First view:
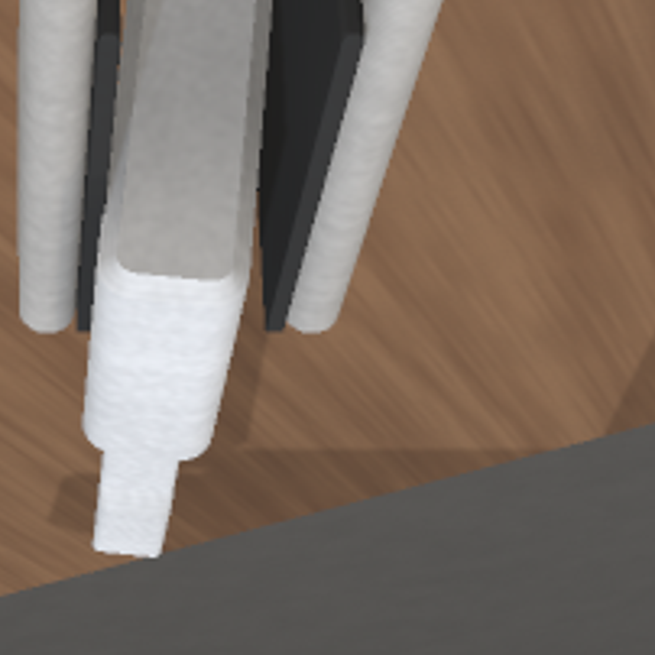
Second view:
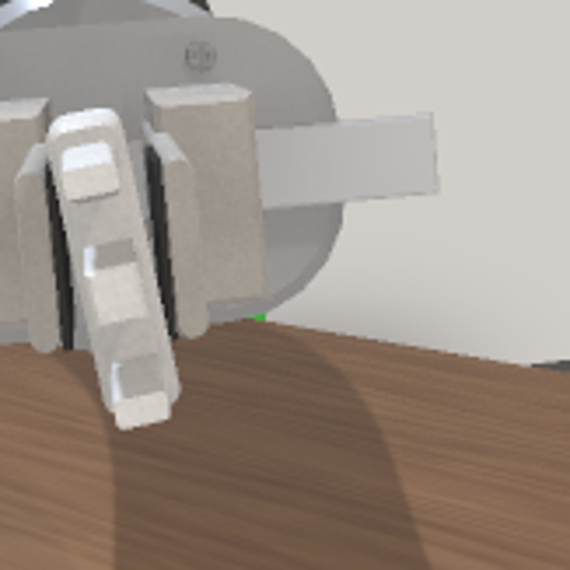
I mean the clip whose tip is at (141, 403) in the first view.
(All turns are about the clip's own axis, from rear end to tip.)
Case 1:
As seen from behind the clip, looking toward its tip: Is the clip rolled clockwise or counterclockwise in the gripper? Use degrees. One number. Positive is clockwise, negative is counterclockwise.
7

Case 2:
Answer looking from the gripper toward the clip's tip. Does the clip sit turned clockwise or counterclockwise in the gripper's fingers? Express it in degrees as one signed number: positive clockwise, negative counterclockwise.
7

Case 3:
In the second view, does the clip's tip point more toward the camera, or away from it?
toward
